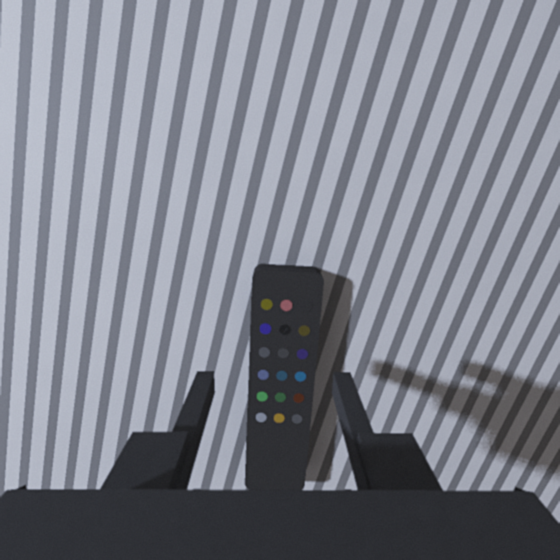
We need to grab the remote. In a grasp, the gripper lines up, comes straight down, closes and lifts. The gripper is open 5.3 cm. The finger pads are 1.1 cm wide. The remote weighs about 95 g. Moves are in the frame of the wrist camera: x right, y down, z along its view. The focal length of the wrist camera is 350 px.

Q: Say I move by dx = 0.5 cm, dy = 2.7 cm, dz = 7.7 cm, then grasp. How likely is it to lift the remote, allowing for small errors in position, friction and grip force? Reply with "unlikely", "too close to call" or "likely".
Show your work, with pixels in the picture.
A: Open fingertips: (244, 387) and (322, 387)
Their height above the table: 0.9 cm
Way in: clear.
The fingers overlap it by 0.8 cm from their tips.
Width at the pads: 4.2 cm
Once gripped, the pads press on it head-on.
Weight: about 95 g
Center of mass: (280, 384), 0.3 cm horizontally from the middle of where it's gripped
The pads can hold that.
Answer: likely

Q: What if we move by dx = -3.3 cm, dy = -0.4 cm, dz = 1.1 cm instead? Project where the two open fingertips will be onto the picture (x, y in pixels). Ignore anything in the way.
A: (150, 365) and (260, 366)

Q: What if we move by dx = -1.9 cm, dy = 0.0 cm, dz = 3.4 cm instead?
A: (191, 362) and (288, 363)

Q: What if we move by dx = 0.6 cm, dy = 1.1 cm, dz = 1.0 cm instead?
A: (232, 397) and (342, 398)

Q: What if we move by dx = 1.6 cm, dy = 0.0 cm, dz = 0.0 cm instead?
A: (250, 380) and (366, 381)
